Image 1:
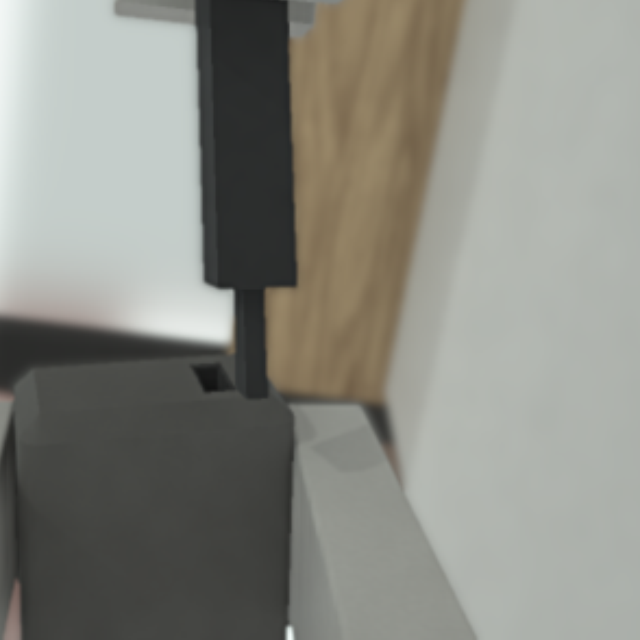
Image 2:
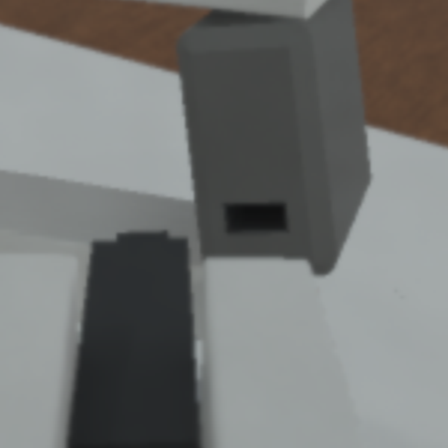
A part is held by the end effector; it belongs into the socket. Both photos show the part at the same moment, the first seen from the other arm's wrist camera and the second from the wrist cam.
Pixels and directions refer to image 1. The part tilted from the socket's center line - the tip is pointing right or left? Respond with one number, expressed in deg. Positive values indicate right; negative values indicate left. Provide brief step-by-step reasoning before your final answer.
Tip at [251, 393]
30 mm back along its center line: [241, 84]
If it were straight, that would be at [257, 85]
The difference has a component of 14.6 px left
At about 10.58 px/mm, that's 14.6 / 10.58 = 1.4 mm
Its tail end leans asin(1.4 / 30) = 3° that way, so its tip points right
So: 3

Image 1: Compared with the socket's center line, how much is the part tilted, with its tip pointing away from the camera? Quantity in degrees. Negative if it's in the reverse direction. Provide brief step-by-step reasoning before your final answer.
If it were straight, the part would be seen about 65° from end-on
It's seen about 80° from end-on
Its tail end leans 80 - 65 = 15° farther from the camera, so its tip points closer to the camera
So: -15

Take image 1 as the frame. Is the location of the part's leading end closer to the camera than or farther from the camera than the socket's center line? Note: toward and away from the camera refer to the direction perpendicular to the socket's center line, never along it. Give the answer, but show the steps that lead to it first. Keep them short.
Image 1: tip at [251, 393], socket at [212, 377]
Image 2: tip at [142, 240], socket at [255, 218]
Let g be the gap along the axis, d the offset away from image 1's camera, and s the offset to the right in image 1
s ≈ 4.0 mm
In image 1 it looks -1.5 mm out along the axis: 0.91 g + 0.42 d - 0.01 s = -1.5
In image 2 it looks -9.1 mm across the axis (right is positive): 0.92 d + 0.38 s = -9.1
Solving: g = 3.7 mm, d = -11.5 mm
So: closer

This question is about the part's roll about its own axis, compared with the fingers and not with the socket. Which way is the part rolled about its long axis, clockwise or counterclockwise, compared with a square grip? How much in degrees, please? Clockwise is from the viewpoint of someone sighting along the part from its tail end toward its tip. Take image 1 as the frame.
counterclockwise, 4°
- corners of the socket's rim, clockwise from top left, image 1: [192, 365], [218, 363], [232, 389], [206, 391]
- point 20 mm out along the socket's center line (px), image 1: [214, 198]
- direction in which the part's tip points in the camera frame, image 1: [0.02, 1.00, -0.09]
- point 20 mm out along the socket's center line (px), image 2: [214, 284]
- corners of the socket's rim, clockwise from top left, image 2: [225, 206], [283, 204], [286, 230], [228, 231]
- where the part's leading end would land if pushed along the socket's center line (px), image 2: [151, 229]
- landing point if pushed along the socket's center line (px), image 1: [251, 429]

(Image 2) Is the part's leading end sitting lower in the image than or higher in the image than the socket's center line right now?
lower

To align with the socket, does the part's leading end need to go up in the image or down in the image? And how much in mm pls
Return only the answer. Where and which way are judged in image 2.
up, 2.5 mm
